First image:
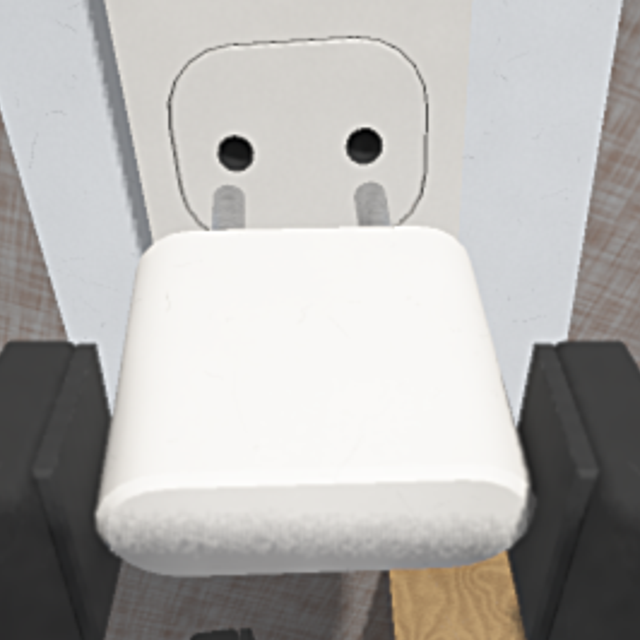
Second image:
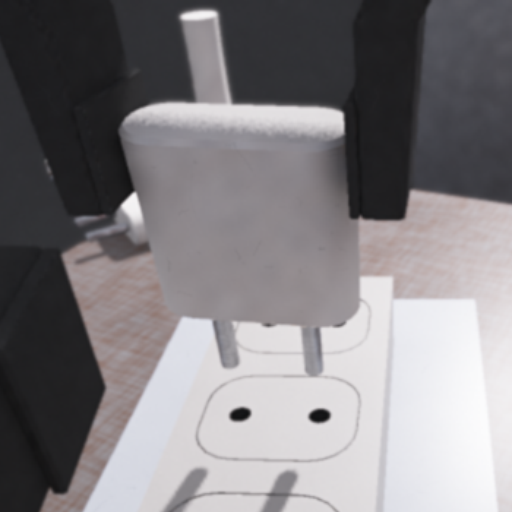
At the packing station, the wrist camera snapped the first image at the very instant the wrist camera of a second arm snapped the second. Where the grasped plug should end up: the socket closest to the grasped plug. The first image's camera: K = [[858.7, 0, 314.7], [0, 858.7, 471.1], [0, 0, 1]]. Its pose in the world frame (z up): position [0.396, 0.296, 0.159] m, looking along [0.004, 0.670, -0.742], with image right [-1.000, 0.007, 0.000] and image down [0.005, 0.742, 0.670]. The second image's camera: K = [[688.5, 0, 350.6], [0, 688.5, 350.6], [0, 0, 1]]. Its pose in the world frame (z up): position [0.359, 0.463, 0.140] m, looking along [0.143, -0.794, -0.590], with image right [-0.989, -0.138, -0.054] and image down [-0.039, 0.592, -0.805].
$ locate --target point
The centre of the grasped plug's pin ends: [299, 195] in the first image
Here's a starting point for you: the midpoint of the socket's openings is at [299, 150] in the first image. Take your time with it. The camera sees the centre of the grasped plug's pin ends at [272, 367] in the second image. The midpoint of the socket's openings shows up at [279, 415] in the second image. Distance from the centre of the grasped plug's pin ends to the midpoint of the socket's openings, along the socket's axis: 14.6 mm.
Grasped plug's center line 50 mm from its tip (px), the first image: [315, 473]
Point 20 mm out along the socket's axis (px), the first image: [297, 210]
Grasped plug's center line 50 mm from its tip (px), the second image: [241, 160]
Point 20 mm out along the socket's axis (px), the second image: [269, 346]
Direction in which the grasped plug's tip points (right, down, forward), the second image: [0.03, 0.73, 0.68]
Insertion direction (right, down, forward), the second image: [0.05, 0.81, 0.59]
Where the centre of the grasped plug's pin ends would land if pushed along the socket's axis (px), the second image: [280, 416]
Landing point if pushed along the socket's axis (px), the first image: [300, 153]

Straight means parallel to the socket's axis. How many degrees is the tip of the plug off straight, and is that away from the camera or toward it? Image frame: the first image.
6°, toward the camera

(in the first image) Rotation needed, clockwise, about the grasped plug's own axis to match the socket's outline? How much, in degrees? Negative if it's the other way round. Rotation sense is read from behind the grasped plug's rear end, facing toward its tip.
-3

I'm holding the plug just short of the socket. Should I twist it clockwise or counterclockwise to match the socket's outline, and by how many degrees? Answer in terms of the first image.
Counterclockwise, 3 degrees.

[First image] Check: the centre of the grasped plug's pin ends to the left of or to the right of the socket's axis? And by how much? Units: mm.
Right, 0.2 mm

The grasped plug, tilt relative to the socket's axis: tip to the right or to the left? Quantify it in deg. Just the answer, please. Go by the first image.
Left, 3°

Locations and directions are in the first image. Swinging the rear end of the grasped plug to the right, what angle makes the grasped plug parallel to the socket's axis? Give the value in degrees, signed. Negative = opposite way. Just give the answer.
-3

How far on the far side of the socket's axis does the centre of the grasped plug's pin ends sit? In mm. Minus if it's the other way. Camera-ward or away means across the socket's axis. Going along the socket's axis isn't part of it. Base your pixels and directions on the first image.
+0.5

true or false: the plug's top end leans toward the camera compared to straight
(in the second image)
true

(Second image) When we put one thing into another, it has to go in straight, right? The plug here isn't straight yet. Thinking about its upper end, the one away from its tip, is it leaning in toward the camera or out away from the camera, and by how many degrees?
In toward the camera, 7 degrees.
